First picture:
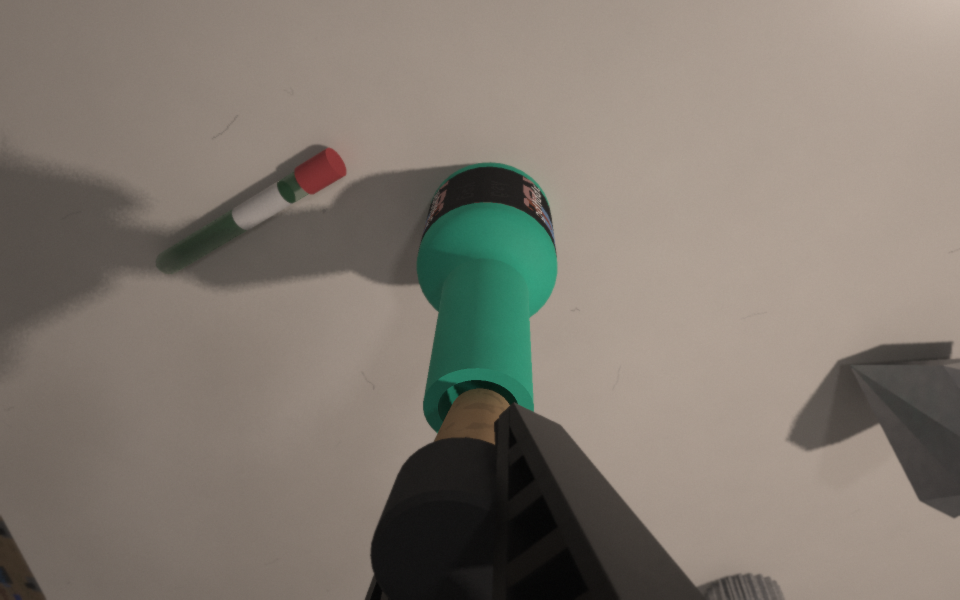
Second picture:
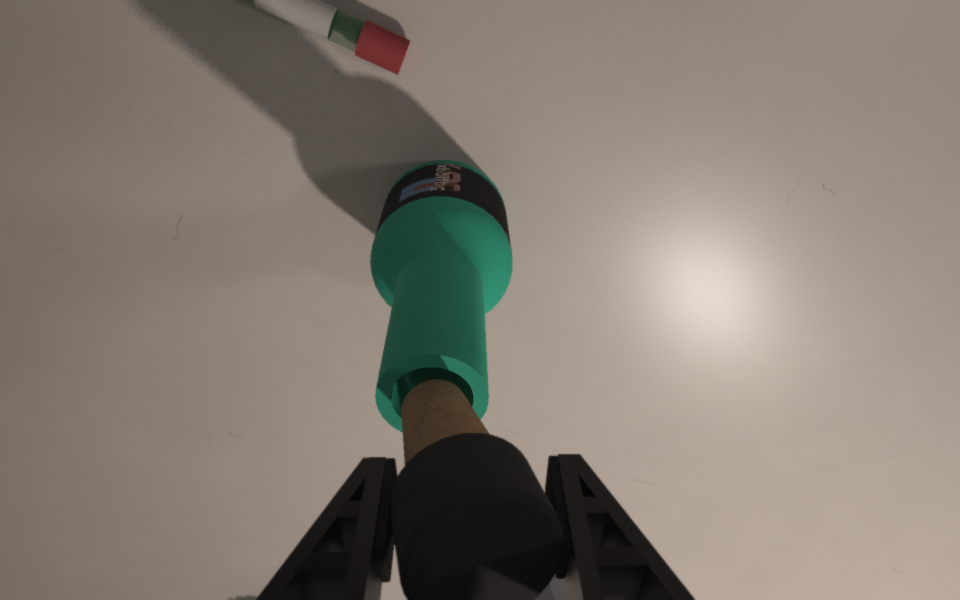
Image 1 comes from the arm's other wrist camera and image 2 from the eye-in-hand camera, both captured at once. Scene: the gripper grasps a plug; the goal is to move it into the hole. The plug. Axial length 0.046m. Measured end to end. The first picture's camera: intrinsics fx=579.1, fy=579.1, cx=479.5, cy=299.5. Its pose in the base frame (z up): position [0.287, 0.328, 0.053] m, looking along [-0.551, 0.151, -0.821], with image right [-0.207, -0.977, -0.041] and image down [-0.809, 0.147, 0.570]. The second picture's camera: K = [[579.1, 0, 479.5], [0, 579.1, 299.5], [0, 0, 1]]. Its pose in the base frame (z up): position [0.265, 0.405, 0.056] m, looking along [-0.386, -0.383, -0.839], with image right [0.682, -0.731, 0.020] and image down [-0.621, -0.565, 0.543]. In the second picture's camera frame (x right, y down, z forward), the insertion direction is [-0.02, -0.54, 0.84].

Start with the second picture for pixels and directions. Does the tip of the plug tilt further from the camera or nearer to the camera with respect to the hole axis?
Further
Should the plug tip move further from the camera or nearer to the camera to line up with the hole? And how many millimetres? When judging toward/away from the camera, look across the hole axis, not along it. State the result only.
Nearer, 1 mm
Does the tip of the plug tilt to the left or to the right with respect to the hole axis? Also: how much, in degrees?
Left, 11 deg
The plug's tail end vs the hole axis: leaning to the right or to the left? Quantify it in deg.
Right, 11 deg
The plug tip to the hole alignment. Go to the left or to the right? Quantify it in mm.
Left, 1 mm
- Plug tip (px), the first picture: (481, 417)
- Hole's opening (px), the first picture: (478, 410)
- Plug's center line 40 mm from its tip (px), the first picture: (457, 541)
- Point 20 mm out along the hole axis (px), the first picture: (473, 484)
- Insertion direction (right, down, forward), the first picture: [0.04, -0.57, 0.82]
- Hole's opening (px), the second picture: (432, 399)
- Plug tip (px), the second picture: (434, 408)
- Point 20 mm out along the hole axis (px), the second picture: (427, 471)
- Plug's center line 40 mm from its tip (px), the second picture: (477, 538)
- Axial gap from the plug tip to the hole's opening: 2 mm
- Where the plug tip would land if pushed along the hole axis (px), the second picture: (434, 401)
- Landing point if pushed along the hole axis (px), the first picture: (481, 410)
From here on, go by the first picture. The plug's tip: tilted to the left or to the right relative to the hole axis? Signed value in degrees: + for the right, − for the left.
4
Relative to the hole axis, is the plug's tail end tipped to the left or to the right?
Left
